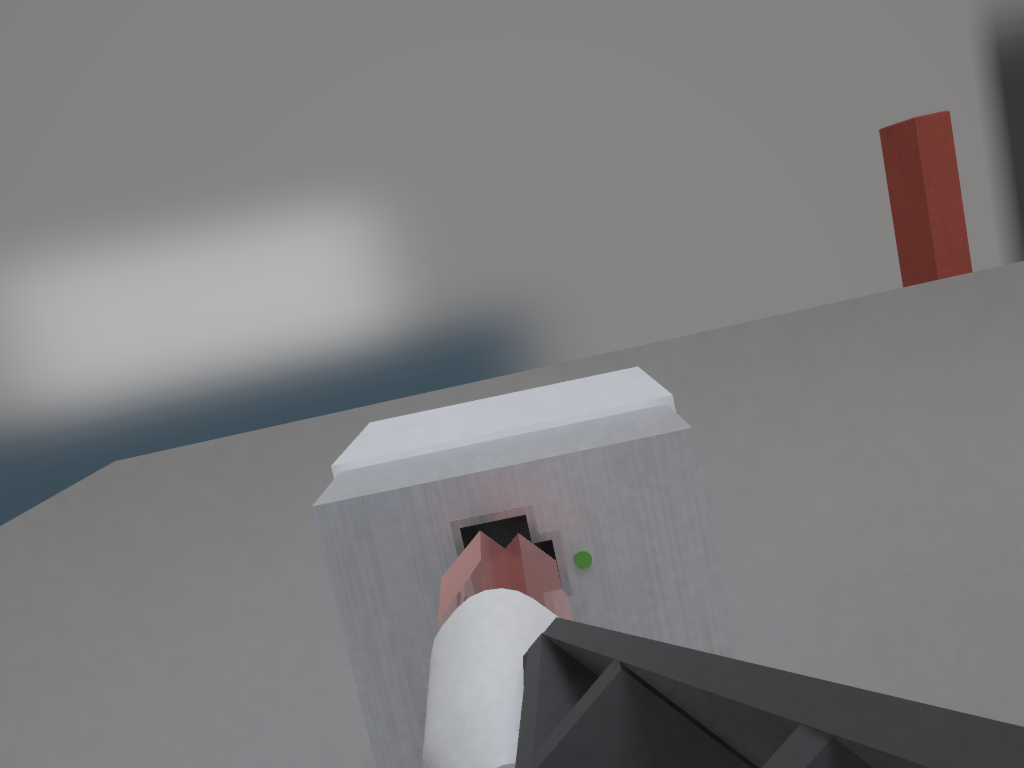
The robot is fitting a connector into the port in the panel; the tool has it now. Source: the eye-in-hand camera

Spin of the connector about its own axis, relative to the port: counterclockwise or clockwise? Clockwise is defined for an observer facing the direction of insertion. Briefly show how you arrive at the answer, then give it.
Across its tip, its midline runs from (460, 553) to (547, 615)
Matched to the port, that would run from (492, 534) to (515, 634)
So it's rolled about 40° counterclockwise
=> Counterclockwise
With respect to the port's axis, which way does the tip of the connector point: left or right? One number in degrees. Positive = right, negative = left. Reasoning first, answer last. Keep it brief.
Tip at (504, 584)
20 mm back along its center line: (513, 686)
If it were straight, that would be at (502, 669)
The difference has a component of 11.3 px right
At about 12.0 px/mm, that's 11.3 / 12.0 = 0.9 mm
Its back end leans asin(0.9 / 20) = 3° that way, so its tip points left
=> -3
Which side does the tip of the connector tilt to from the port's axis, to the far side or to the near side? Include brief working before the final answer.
Tip at (504, 584)
20 mm back along its center line: (513, 686)
If it were straight, that would be at (502, 669)
The difference has a component of 17.3 px to the far side
At about 11.38 px/mm, that's 17.3 / 11.38 = 1.5 mm
Its back end leans asin(1.5 / 20) = 4° that way, so its tip points to the near side
=> Near side
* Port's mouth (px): (504, 574)
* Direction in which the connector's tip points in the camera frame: [-0.05, -0.21, 0.98]
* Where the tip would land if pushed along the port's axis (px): (504, 574)
